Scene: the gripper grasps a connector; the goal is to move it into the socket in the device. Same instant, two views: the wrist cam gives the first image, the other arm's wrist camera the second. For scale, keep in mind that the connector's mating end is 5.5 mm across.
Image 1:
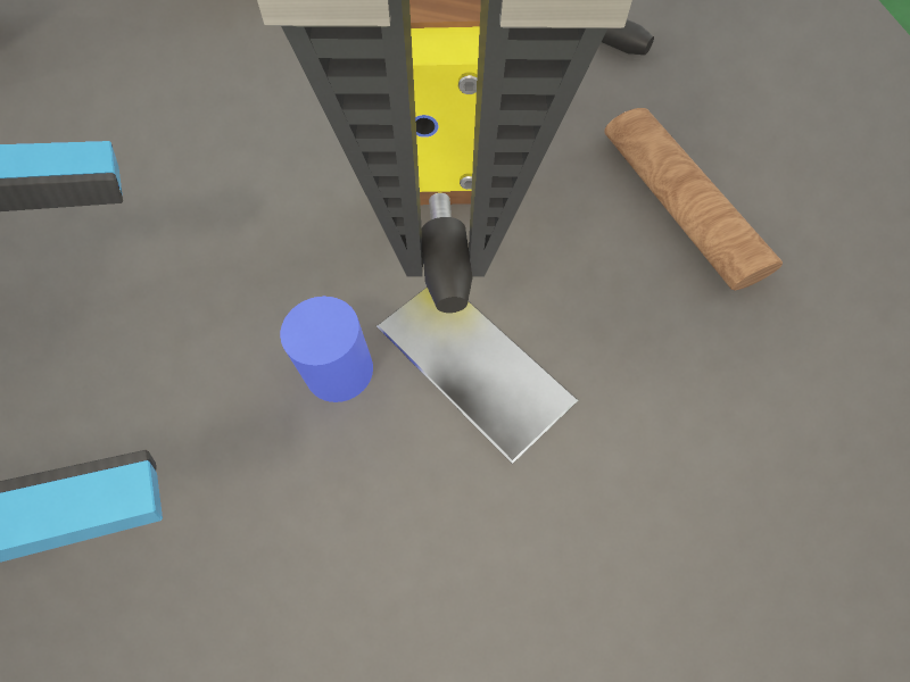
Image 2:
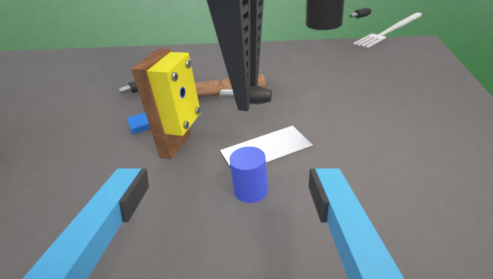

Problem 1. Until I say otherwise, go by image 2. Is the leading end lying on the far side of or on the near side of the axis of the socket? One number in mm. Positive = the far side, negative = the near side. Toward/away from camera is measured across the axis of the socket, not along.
4.1
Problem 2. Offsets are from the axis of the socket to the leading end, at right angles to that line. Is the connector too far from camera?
Yes
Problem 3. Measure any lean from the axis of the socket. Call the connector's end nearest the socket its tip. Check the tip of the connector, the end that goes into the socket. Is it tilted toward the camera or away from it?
Toward the camera
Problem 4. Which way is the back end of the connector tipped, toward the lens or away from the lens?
Away from the lens
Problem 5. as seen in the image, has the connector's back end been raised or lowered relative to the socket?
it's been raised.
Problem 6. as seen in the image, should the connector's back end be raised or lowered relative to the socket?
it should be lowered.
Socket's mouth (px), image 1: x=424, y=126
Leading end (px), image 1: x=439, y=197
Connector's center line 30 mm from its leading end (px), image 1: x=450, y=295
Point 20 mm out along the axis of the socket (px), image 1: x=423, y=180
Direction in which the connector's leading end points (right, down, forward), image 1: [-0.10, -0.88, 0.46]
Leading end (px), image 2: x=220, y=93
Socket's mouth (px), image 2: x=182, y=92
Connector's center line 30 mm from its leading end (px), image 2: x=266, y=95
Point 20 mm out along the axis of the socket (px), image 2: x=210, y=94
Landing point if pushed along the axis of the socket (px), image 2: x=185, y=90
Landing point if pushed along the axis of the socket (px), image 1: x=439, y=128
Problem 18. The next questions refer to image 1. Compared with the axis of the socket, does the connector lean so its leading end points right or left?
Left
